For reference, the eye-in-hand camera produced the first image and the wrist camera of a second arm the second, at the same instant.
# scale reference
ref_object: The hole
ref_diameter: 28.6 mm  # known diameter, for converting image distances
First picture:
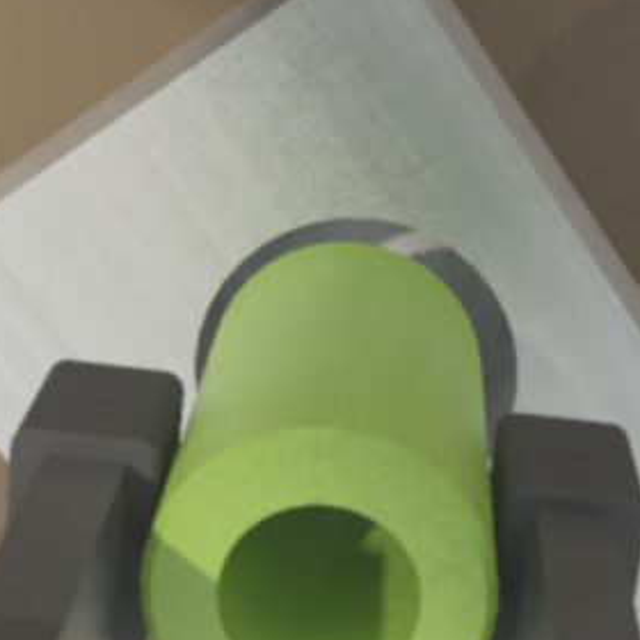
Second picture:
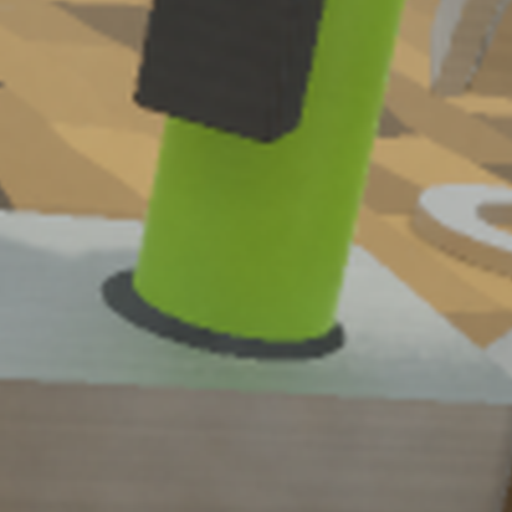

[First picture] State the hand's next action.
It's lined up and straight, so slide it straight in.
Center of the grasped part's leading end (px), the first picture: (346, 372)
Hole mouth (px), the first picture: (356, 376)
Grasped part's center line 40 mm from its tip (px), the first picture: (324, 556)
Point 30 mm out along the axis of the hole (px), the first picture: (344, 505)
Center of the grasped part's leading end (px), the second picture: (233, 300)
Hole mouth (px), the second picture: (223, 311)
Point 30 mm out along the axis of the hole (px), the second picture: (275, 60)
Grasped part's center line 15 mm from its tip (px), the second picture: (259, 176)
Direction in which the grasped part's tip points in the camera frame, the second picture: [-0.18, 0.96, 0.22]
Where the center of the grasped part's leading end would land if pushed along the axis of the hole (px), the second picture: (231, 311)
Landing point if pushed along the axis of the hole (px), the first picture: (347, 367)
